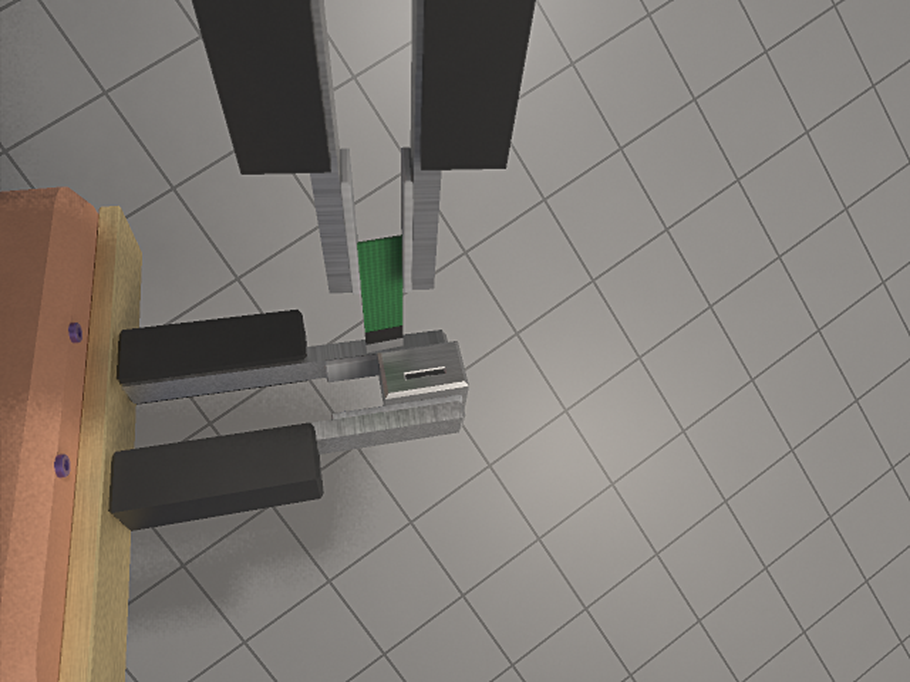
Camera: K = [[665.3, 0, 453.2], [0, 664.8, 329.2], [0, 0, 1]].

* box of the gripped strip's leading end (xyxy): [366, 342, 403, 352]
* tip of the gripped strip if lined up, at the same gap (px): x=425, y=372
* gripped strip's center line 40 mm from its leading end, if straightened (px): x=380, y=253

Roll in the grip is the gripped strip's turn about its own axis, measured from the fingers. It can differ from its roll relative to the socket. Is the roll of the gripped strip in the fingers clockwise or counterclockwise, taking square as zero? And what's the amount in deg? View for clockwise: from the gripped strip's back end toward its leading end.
counterclockwise, 10 degrees
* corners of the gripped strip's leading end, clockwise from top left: x=366, y=350, x=402, y=342, x=403, y=345, x=367, y=352
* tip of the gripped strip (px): x=384, y=347

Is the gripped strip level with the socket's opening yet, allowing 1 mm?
yes
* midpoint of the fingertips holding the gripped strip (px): x=381, y=277
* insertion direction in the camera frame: [-0.07, 0.53, 0.84]
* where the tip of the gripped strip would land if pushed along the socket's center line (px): x=384, y=348
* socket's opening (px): x=425, y=373
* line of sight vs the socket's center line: 29 degrees
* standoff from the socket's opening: 0.2 mm
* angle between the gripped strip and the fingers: 0 degrees

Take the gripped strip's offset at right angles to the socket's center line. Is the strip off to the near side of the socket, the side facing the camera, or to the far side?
far

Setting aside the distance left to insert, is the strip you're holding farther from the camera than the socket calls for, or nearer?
Farther
